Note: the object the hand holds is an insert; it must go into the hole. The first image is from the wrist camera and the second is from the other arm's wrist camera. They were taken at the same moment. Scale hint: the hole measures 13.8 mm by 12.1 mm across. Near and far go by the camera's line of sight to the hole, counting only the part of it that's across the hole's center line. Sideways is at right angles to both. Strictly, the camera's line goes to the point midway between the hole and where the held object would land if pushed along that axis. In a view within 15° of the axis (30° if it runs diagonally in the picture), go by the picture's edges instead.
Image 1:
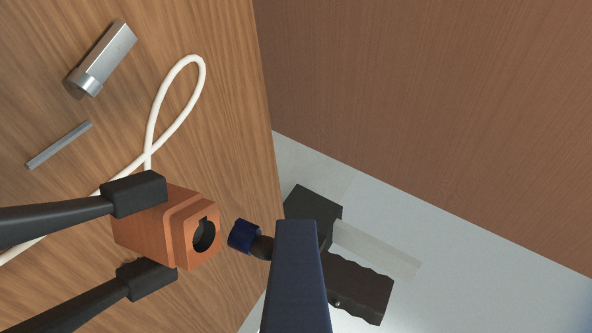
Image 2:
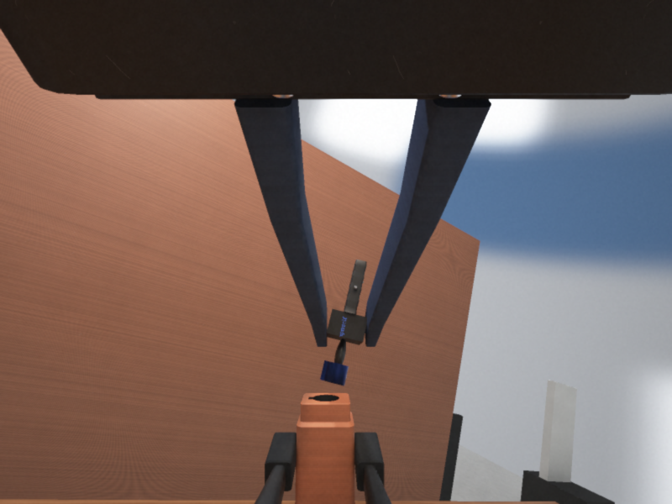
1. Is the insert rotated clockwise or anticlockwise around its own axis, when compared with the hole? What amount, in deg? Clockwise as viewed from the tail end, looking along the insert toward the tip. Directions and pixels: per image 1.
0°
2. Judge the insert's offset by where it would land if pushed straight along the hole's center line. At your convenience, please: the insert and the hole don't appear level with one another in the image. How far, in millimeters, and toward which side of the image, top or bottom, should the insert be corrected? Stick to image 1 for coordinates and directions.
Toward the bottom, 5 mm
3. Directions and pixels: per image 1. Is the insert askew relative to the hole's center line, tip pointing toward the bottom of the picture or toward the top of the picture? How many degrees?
up, 4°
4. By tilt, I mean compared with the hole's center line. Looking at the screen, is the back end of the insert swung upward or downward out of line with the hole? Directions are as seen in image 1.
downward
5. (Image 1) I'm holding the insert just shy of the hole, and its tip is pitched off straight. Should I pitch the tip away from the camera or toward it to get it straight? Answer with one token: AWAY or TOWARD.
AWAY
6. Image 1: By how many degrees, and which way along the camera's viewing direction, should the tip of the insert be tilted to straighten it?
16° away from the camera
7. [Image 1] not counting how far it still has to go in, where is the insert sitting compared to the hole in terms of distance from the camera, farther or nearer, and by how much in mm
farther, 11 mm
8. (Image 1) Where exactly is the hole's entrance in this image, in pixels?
[204, 236]
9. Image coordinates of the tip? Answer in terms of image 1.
[234, 233]
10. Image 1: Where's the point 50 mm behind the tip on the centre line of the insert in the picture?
[356, 288]
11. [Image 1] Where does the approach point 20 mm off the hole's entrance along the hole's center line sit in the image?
[248, 253]
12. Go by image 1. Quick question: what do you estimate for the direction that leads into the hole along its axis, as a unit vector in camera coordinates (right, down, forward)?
[-0.85, -0.20, 0.49]
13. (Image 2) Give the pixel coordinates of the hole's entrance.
[325, 397]
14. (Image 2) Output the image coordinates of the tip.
[333, 383]
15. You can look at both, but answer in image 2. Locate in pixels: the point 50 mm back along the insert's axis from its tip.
[355, 285]
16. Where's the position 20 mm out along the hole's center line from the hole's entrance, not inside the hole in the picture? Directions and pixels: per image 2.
[326, 350]
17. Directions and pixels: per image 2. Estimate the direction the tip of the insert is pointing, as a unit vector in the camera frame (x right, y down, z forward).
[-0.23, 0.90, -0.36]
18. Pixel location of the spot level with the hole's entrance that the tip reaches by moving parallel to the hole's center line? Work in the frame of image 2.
[333, 391]
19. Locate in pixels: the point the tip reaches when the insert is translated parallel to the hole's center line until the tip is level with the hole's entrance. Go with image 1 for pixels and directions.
[226, 230]
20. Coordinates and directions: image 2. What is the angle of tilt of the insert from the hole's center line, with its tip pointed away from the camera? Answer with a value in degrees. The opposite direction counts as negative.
-10
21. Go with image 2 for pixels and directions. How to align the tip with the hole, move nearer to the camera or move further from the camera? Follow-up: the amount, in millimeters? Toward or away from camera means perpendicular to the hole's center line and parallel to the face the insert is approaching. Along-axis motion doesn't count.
nearer, 12 mm
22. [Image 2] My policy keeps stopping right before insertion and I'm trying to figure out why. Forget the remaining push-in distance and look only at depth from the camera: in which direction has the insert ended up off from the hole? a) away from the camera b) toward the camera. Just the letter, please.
a
